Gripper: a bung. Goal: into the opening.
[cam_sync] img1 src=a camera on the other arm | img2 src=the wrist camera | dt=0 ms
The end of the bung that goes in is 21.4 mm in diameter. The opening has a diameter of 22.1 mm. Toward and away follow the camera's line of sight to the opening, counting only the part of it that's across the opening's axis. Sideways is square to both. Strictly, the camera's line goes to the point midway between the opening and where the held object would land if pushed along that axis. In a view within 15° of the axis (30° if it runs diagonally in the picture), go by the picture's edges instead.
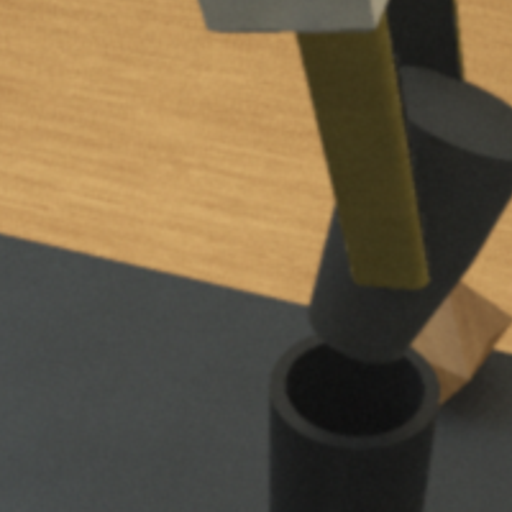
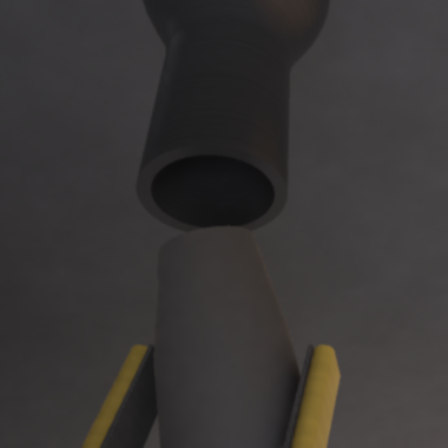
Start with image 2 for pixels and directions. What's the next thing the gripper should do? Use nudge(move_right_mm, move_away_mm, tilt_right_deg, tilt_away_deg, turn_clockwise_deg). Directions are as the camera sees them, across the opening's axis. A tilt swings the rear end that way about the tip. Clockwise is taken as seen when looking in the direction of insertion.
nudge(0.1, 0.2, -14, -13, 0)
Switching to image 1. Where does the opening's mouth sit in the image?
(354, 385)
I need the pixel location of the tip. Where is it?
(357, 326)
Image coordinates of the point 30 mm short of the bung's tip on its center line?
(438, 159)
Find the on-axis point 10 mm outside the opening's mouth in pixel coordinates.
(358, 338)
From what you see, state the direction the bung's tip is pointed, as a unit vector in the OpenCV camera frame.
[-0.32, 0.76, 0.57]
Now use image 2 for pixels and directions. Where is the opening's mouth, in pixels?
(214, 194)
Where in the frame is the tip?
(208, 245)
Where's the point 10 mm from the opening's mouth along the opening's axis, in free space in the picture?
(209, 236)
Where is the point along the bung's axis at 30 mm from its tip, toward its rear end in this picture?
(235, 415)
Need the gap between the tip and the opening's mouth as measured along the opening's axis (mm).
12.2 mm
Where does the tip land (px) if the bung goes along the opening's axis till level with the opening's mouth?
(214, 193)
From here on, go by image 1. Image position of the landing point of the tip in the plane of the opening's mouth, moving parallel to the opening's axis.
(353, 385)
